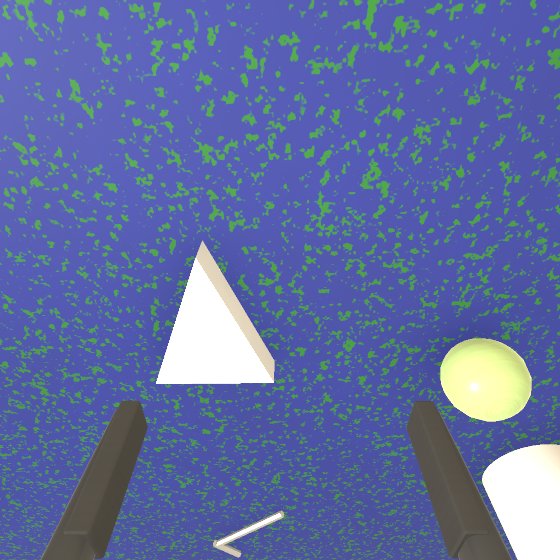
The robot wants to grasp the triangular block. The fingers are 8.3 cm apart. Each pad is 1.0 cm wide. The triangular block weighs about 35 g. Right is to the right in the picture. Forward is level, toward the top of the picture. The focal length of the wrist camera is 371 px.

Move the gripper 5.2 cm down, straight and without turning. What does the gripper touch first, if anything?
Nothing

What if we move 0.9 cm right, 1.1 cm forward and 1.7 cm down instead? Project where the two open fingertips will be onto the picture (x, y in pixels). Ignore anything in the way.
(178, 351) and (426, 352)

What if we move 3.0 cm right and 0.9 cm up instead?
(239, 440) and (523, 440)
